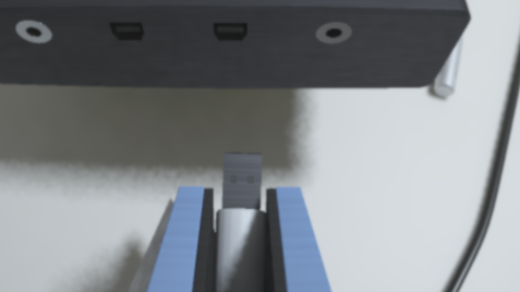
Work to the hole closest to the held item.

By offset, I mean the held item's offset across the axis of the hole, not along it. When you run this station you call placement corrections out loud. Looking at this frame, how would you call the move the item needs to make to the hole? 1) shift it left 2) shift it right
1

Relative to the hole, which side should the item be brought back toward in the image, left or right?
Left

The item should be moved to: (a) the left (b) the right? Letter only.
a

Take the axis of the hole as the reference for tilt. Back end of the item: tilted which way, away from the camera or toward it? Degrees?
Away from the camera, 10°

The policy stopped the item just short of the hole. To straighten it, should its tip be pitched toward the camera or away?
Its tip should be pitched away from the camera.

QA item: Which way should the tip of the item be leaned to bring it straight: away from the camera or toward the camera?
The tip should be leaned 10° away from the camera.
